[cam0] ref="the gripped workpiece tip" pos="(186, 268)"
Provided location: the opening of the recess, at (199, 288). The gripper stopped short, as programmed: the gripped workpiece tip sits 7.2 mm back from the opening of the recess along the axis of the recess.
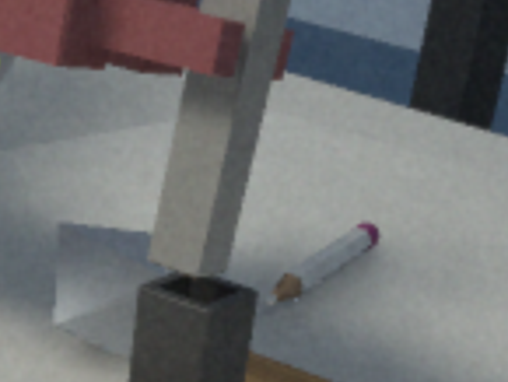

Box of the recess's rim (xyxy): [155, 272, 242, 304]
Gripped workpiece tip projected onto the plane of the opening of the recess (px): (183, 295)

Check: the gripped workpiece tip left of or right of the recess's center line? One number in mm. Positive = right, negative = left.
-3.9

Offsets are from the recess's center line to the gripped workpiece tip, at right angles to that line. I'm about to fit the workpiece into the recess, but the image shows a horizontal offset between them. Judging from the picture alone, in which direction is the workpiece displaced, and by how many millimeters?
Left, 3.9 mm.

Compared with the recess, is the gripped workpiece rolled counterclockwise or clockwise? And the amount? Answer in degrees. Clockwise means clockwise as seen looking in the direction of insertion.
Can't tell exactly from this view: somewhere between 8 degrees clockwise and 20 degrees counterclockwise. A closer look or another angle would help.

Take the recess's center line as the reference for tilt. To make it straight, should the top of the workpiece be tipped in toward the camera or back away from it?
It should be tipped 7 degrees in toward the camera.

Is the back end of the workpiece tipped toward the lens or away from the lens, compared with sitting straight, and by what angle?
Away from the lens, 7°

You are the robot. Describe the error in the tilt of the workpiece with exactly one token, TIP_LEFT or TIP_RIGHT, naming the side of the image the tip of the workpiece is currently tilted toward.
TIP_LEFT

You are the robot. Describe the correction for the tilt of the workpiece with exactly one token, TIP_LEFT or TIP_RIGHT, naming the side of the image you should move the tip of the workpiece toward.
TIP_RIGHT

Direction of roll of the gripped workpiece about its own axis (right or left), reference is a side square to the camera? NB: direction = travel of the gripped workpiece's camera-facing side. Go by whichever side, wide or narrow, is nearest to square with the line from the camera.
Left

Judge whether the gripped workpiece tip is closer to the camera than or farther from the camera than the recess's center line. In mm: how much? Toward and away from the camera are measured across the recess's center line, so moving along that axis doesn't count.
Unclear from this view: probably between 9.0 mm closer and 3.0 mm farther. A closer look or another angle would help.
